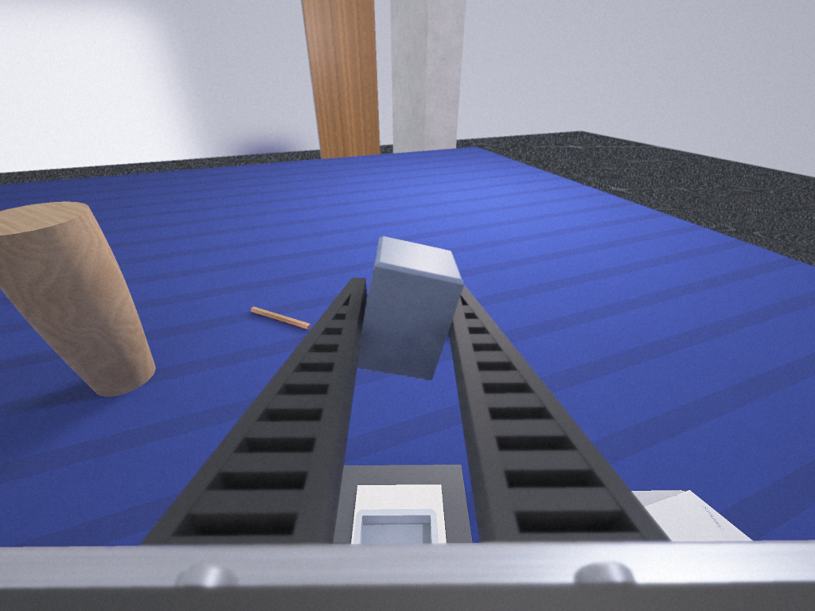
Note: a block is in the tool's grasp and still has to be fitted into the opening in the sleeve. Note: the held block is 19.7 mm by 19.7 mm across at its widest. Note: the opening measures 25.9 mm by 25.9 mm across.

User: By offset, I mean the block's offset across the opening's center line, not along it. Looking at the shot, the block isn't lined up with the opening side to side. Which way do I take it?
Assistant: Left
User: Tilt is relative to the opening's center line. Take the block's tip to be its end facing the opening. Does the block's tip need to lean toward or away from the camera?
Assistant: It needs to lean away from the camera.
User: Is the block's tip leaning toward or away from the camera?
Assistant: It's leaning toward the camera.
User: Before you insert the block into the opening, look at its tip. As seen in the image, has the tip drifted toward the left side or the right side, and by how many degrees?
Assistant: The left side, 13 degrees
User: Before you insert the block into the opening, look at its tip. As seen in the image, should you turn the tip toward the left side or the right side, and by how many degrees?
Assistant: The right side, 13 degrees
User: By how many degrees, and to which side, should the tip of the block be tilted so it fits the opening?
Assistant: 13° to the right
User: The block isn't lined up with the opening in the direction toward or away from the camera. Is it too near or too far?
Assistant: Too far
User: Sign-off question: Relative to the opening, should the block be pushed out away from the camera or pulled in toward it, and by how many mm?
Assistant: In toward the camera, 18 mm
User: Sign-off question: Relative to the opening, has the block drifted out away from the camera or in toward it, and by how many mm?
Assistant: Out away from the camera, 18 mm
